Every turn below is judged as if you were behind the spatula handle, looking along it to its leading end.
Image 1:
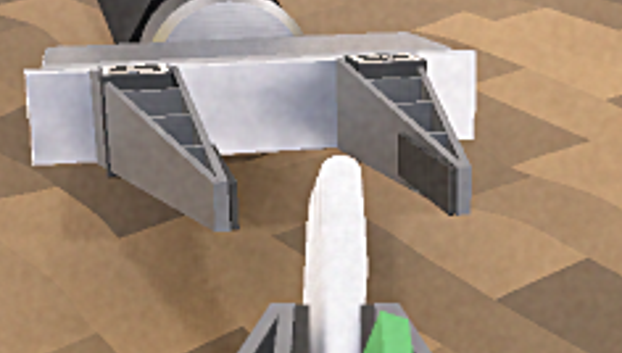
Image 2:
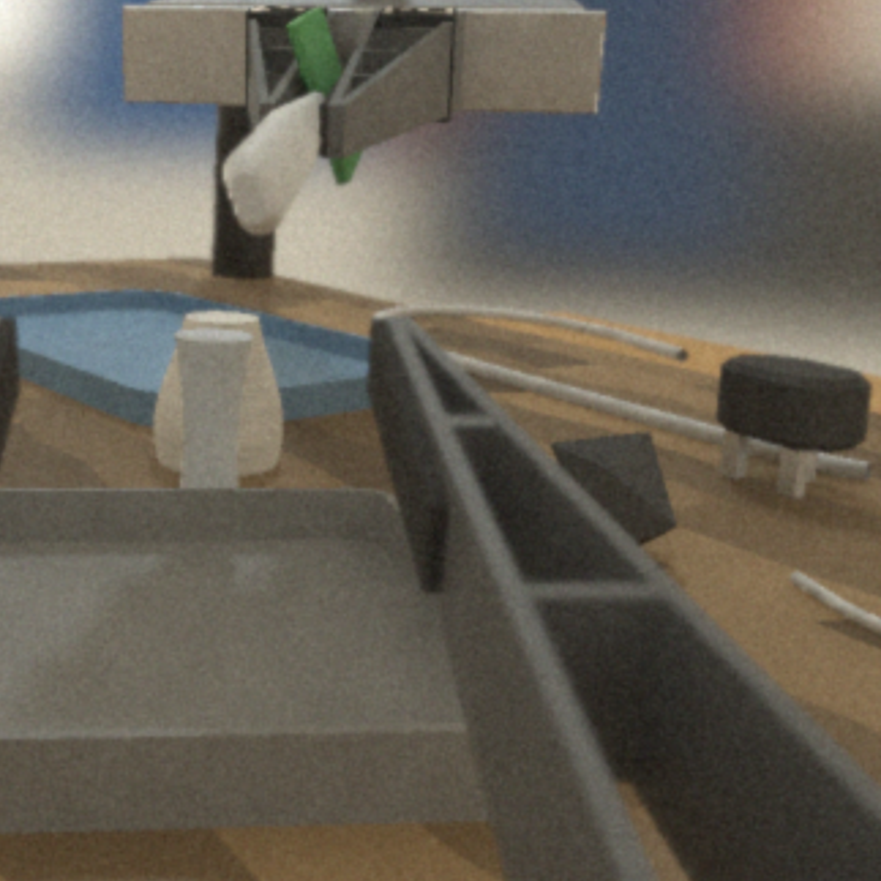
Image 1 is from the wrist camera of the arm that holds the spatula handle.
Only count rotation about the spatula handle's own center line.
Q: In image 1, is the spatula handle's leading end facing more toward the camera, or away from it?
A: away
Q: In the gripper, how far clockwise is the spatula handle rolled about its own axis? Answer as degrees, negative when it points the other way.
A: +19
